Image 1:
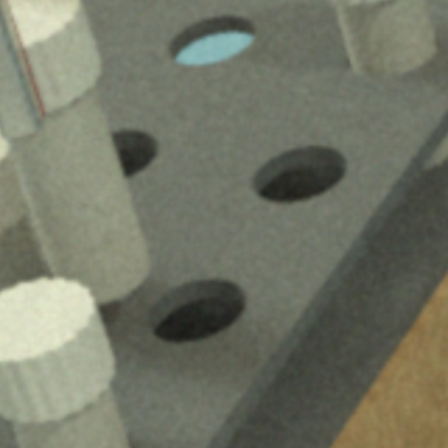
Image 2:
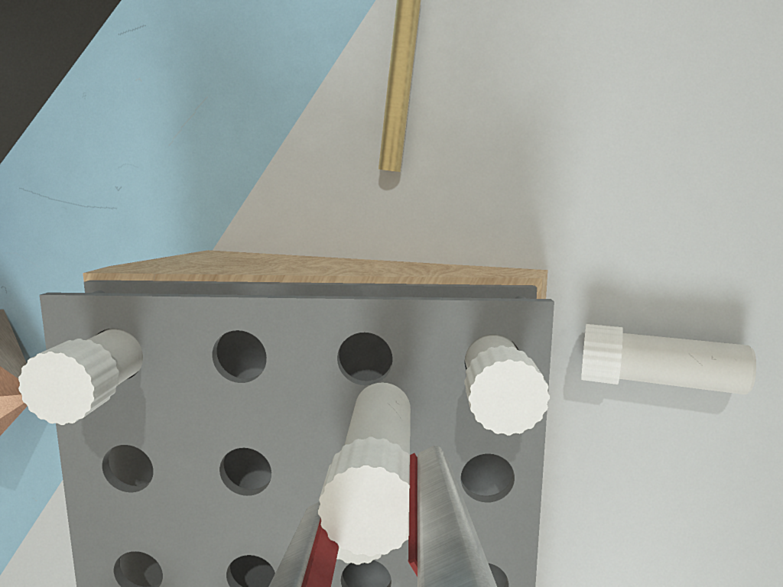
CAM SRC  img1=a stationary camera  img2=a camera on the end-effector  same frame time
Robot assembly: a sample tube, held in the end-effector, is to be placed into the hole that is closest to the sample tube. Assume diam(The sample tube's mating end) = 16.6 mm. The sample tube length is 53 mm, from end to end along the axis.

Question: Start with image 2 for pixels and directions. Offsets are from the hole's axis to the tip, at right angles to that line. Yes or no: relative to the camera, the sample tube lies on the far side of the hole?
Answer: Yes

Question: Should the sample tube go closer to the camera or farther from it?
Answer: Closer

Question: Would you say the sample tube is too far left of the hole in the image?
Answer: No

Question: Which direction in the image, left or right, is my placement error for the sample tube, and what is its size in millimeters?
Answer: Right, 8.4 mm
